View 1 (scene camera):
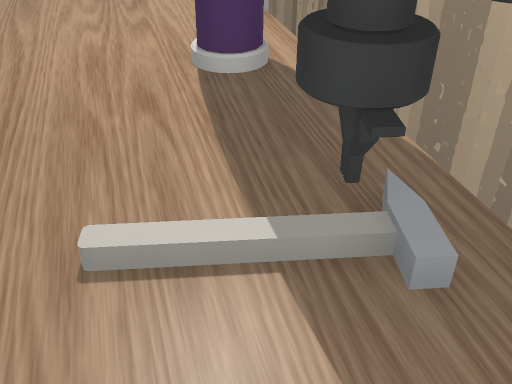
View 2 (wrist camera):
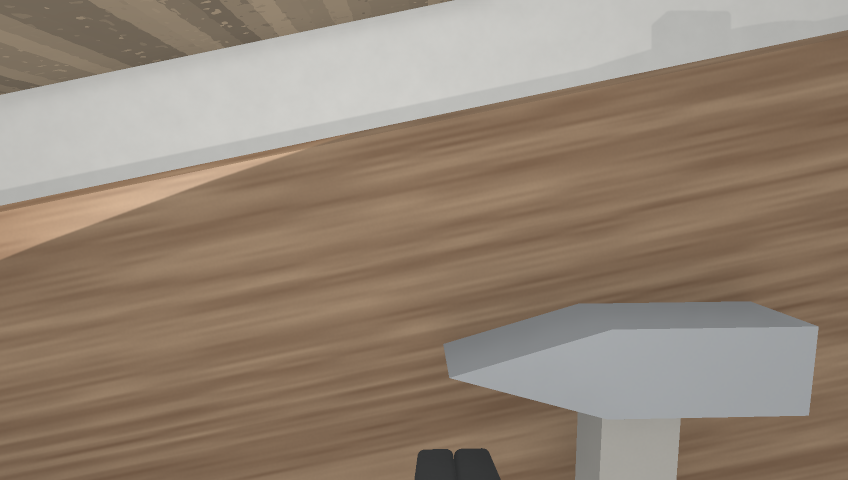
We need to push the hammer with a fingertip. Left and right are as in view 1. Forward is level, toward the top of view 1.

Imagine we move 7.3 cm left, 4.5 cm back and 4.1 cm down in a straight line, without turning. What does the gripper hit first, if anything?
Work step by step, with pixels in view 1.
Path of the gripper's tip: (349, 175) to (243, 262)
Height above the table: 2.0 cm to -2.1 cm
After 4.8 cm, a finger hits the table at (304, 216).
Answer: The table
